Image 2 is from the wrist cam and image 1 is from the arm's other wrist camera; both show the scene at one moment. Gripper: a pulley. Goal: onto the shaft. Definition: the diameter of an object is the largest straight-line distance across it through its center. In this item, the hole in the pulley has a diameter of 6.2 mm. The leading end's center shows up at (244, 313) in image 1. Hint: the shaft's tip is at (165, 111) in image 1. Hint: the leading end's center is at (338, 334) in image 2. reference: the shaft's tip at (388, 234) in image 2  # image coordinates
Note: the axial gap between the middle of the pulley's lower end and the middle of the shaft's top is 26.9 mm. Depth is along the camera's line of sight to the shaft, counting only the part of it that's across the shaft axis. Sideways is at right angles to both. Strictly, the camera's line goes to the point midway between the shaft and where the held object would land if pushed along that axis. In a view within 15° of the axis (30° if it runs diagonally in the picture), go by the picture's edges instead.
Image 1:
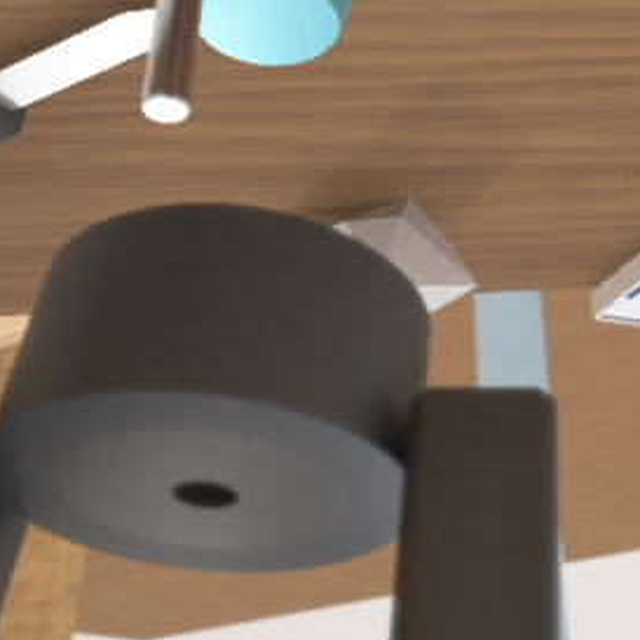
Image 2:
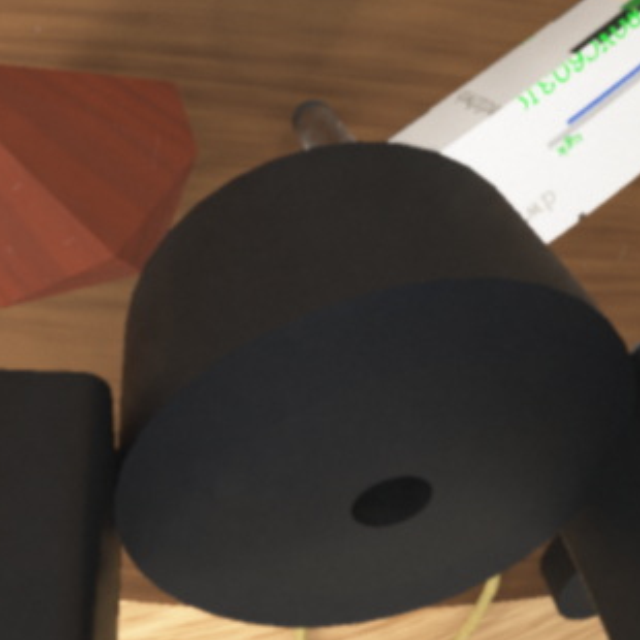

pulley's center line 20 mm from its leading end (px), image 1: (205, 494)
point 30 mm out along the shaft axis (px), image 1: (133, 348)
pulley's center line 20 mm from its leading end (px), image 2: (391, 501)
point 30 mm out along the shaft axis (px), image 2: (459, 350)
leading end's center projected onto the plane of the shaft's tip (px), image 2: (304, 232)
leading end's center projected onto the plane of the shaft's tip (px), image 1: (260, 105)

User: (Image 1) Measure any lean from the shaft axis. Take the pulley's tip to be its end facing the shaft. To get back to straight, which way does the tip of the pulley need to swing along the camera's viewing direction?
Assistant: Toward the camera

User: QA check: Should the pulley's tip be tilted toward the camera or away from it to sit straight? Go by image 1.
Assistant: The tip should be tilted 7.7° toward the camera.

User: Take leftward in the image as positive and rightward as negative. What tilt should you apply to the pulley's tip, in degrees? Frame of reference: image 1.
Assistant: 7.0°

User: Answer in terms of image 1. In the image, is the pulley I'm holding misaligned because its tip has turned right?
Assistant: Yes
